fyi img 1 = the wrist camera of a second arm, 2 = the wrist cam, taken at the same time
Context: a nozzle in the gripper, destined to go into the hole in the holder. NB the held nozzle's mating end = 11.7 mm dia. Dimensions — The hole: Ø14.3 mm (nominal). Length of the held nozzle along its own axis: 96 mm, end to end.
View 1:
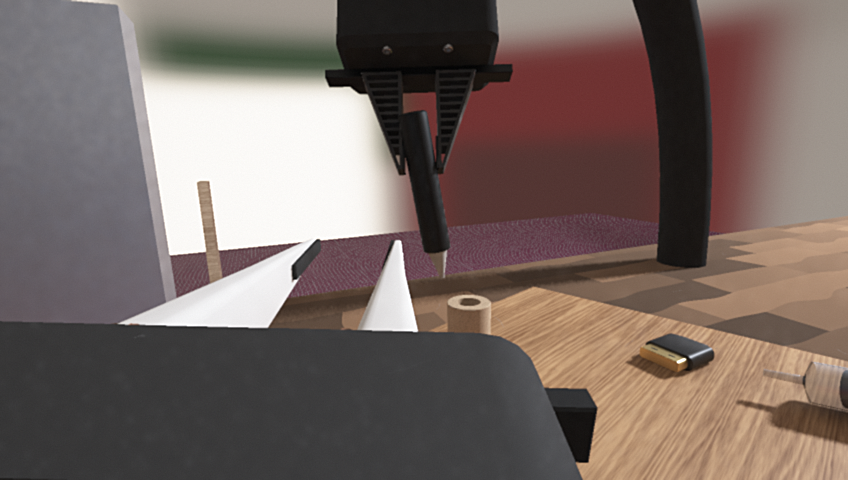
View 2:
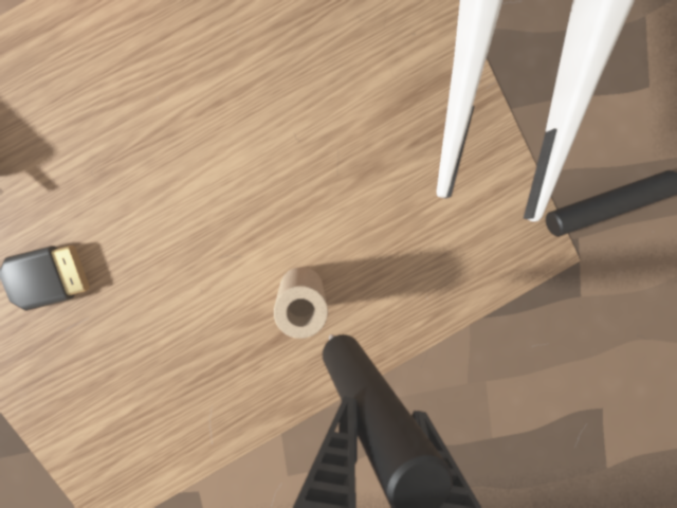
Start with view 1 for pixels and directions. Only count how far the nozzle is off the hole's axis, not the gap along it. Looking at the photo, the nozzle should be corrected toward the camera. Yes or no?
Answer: Yes
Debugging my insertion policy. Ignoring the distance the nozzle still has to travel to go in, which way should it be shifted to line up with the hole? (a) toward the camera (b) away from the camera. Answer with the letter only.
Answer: a
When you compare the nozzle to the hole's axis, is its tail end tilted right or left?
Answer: left
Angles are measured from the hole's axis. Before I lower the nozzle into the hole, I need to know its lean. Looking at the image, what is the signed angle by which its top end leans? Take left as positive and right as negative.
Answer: 9°
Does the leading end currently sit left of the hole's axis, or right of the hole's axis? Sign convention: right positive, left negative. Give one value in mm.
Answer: -15.6
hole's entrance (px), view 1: (468, 301)
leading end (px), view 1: (442, 277)
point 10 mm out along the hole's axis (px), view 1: (468, 285)
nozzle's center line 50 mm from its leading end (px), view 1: (427, 195)
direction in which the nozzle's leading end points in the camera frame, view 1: [0.18, 0.96, 0.19]
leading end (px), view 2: (331, 336)
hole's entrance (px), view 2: (300, 312)
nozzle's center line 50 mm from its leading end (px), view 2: (363, 391)
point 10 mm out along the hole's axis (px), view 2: (300, 318)
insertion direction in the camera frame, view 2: [-0.08, -0.14, 0.99]
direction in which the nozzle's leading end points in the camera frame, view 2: [-0.23, -0.18, 0.96]
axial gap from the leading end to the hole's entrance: 14.2 mm
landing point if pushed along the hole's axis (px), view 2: (329, 326)
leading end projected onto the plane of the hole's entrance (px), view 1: (442, 300)
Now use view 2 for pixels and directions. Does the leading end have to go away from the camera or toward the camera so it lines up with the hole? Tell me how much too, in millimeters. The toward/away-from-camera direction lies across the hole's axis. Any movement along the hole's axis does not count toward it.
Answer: toward, 8.6 mm
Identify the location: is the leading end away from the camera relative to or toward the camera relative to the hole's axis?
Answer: away
